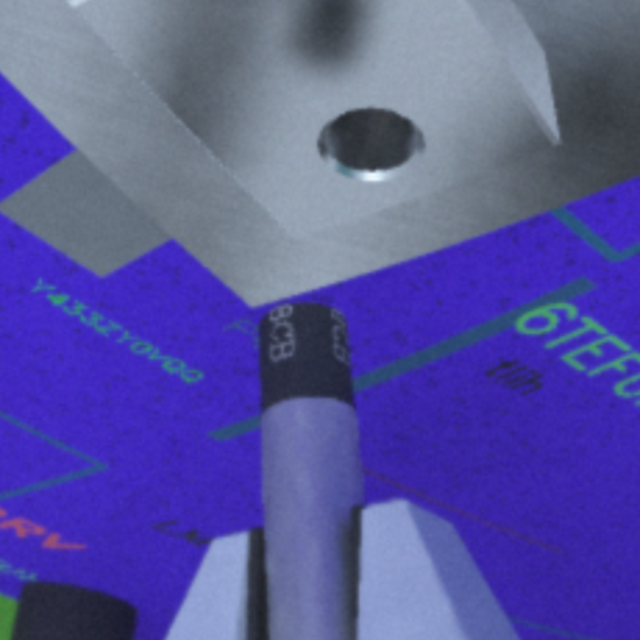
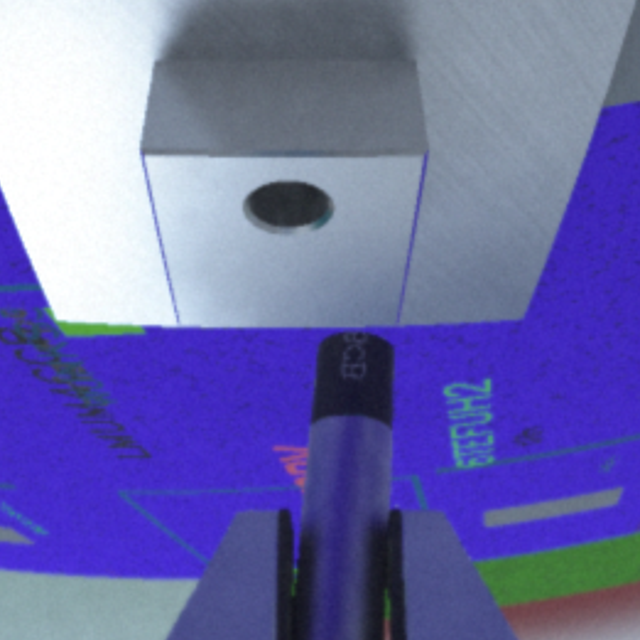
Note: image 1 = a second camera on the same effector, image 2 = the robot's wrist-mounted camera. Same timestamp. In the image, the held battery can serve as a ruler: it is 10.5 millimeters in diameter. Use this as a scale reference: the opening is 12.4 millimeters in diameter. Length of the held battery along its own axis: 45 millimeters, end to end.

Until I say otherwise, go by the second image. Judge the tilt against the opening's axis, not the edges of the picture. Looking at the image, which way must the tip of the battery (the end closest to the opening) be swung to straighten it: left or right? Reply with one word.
left
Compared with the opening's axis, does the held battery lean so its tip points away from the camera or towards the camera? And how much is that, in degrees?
away, 4°
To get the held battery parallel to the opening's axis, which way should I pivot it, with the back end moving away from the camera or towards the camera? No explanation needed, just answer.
away
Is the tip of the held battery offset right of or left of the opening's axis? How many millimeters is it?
right, 9.1 mm
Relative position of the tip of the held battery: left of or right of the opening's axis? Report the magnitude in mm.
right, 9.1 mm
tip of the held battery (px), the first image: [302, 324]
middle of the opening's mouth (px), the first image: [371, 145]
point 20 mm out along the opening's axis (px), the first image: [367, 268]
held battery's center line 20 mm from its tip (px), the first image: [312, 475]
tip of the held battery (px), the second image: [356, 349]
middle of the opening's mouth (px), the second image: [288, 209]
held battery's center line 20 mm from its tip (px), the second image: [347, 482]
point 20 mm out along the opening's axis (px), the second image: [288, 322]
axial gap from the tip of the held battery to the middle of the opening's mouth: 24.8 mm
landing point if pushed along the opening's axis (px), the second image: [348, 206]
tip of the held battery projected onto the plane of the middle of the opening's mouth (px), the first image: [315, 170]
